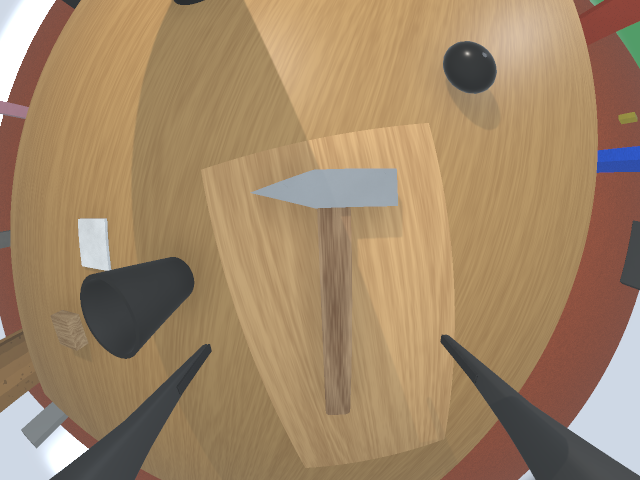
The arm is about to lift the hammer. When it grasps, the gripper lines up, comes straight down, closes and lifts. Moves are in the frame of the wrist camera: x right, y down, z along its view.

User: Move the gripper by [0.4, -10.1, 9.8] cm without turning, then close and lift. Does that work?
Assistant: No.

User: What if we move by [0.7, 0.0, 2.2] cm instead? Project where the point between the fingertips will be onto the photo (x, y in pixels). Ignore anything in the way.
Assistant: [338, 332]

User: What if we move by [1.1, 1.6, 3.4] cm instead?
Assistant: [343, 349]
